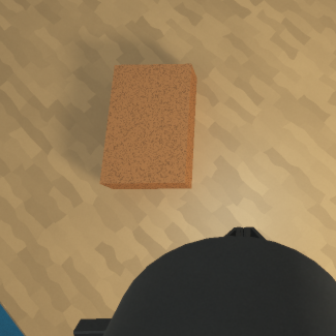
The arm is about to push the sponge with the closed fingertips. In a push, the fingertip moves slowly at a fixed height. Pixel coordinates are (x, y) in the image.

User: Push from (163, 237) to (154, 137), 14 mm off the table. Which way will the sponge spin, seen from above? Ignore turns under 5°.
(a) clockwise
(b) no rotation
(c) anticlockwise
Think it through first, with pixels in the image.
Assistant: In the image, it goes mostly up.
The center of mass is at (152, 126).
The push's line passes through the center of mass.
Pushing up, through the center of mass, slides it with almost no turn.
Answer: b
